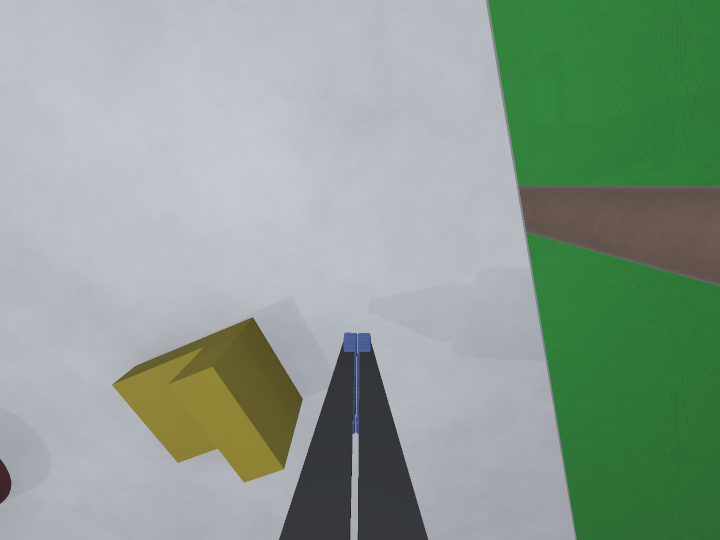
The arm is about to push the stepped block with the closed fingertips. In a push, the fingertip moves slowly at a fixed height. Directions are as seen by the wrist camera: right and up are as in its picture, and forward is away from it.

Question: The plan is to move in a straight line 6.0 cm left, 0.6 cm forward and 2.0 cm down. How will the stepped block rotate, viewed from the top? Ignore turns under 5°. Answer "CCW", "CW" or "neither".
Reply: CCW
